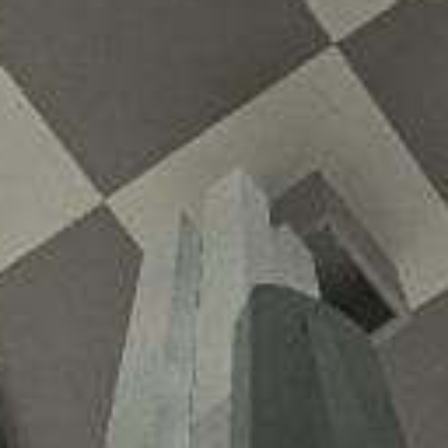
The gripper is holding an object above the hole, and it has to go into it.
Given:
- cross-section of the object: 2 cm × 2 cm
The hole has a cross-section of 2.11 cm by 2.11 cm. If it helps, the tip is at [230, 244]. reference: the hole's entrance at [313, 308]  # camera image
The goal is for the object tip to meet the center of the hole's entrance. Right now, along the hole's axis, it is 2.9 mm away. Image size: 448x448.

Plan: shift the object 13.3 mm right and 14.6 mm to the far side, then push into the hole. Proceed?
Yes. It's already straight, so go ahead.
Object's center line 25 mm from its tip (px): [230, 293]
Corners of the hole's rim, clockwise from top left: [230, 299], [325, 228], [396, 317], [302, 385]
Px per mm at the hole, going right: 5.7
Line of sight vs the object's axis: 17°
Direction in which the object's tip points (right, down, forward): [-0.04, -0.21, 0.98]
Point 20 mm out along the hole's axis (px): [322, 355]
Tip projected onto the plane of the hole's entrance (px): [230, 238]
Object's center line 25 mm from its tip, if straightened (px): [231, 298]
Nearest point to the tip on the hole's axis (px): [314, 315]
